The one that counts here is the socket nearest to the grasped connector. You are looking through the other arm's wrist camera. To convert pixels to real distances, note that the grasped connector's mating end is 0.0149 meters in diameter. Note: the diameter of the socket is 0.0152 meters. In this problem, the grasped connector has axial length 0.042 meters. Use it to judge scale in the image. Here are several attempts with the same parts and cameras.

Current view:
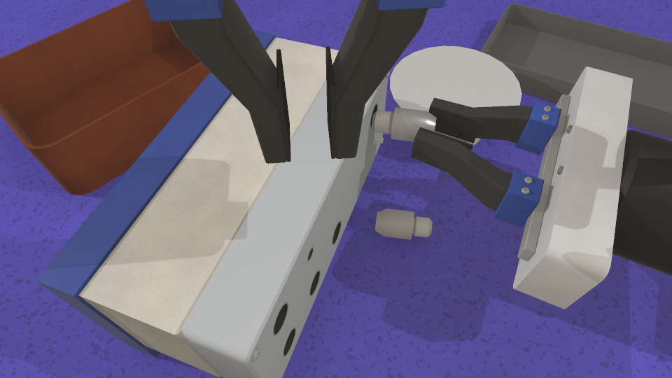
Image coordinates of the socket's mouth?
(374, 115)
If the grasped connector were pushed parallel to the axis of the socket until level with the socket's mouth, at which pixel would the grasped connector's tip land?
(372, 120)
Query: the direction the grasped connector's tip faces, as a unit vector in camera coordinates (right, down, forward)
[-0.97, -0.15, 0.20]

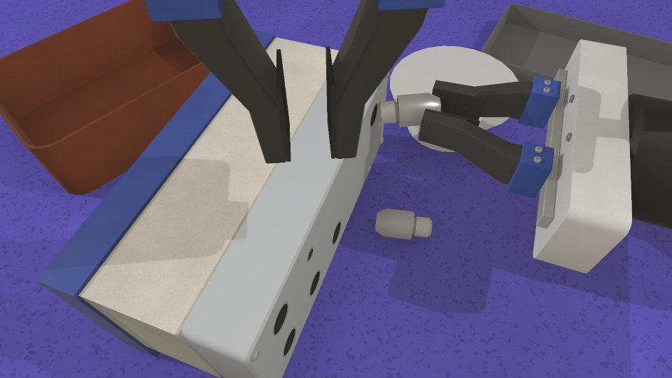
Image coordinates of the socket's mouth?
(374, 115)
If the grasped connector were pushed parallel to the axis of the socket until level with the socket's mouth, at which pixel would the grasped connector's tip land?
(374, 112)
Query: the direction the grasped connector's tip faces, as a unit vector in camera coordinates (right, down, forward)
[-0.99, 0.06, 0.10]

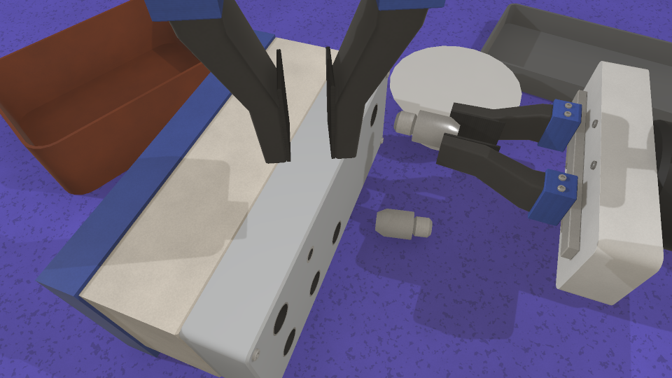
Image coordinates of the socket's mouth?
(374, 115)
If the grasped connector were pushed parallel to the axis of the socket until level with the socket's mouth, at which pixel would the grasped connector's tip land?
(374, 115)
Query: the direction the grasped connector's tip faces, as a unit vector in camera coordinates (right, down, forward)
[-0.94, -0.27, 0.23]

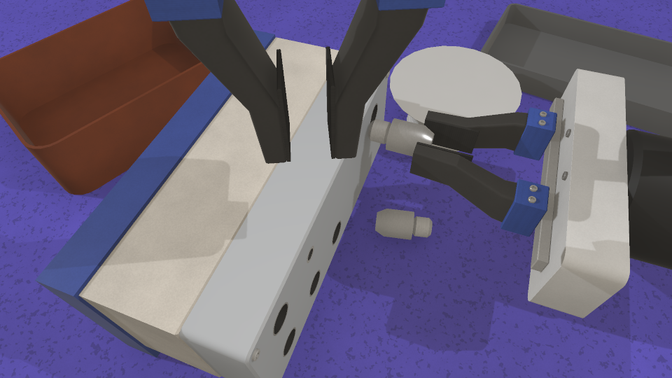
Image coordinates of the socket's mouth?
(374, 115)
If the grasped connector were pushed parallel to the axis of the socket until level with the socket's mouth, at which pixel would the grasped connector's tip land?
(368, 128)
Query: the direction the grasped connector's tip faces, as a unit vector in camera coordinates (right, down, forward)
[-0.94, -0.27, 0.23]
